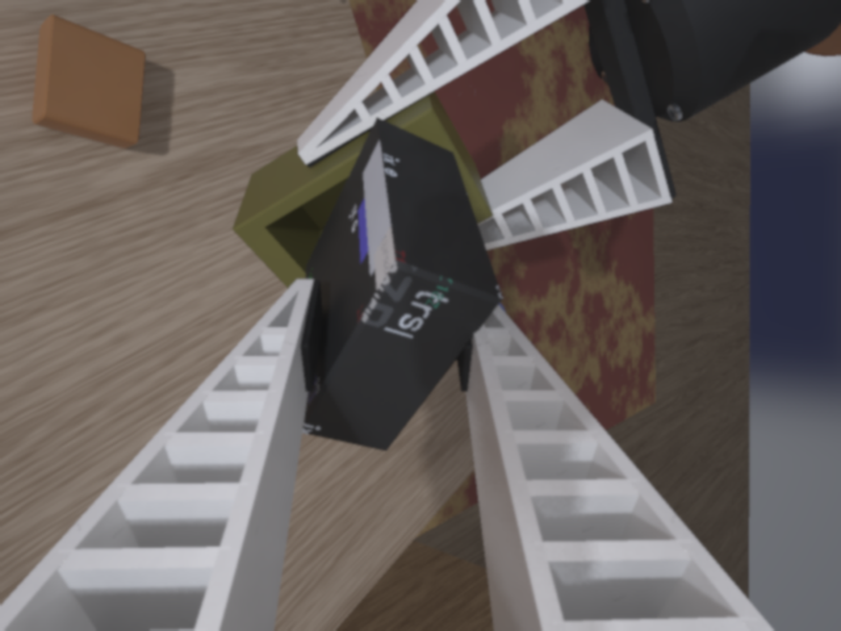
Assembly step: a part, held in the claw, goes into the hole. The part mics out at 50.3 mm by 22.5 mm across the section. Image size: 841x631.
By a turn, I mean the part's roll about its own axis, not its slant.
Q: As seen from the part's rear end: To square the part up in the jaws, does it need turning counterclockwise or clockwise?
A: counterclockwise
